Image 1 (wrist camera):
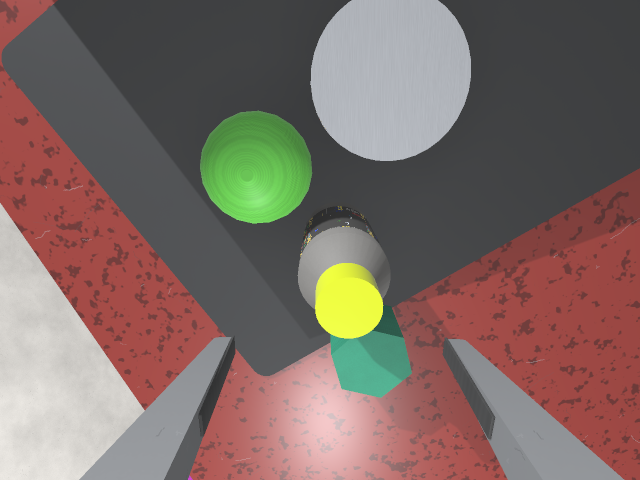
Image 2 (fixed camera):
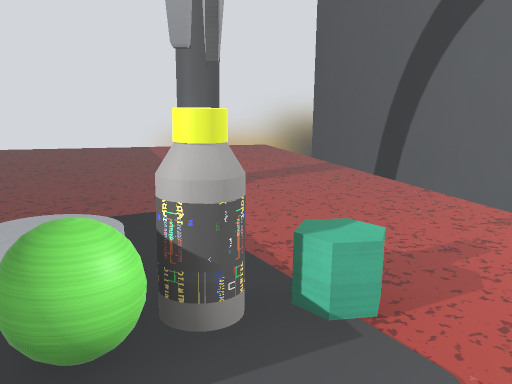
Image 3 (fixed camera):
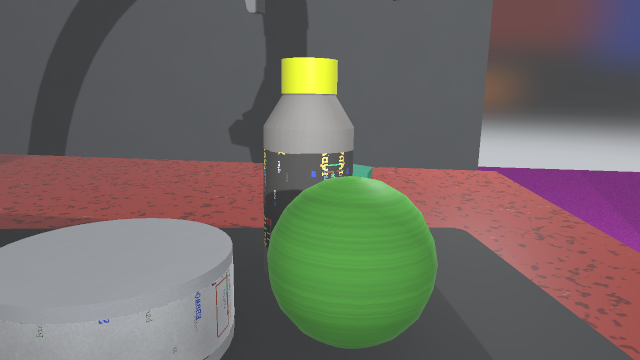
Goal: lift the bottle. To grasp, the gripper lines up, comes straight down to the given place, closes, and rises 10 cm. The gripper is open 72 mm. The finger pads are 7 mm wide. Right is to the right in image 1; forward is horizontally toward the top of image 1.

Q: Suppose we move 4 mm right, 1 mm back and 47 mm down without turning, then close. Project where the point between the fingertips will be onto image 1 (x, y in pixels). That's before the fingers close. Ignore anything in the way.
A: (343, 288)

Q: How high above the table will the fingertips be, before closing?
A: 87 mm

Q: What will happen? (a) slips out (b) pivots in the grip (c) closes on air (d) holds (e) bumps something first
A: d

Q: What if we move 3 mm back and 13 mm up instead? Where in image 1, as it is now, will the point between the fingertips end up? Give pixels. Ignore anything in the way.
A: (341, 376)

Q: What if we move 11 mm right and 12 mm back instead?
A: (369, 374)

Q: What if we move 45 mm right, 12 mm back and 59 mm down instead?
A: (420, 298)

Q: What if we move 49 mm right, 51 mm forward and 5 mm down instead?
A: (494, 197)

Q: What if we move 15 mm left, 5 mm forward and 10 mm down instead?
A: (297, 316)

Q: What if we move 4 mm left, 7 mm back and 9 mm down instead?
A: (327, 346)

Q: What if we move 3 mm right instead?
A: (346, 345)

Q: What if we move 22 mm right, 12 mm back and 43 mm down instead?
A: (380, 315)
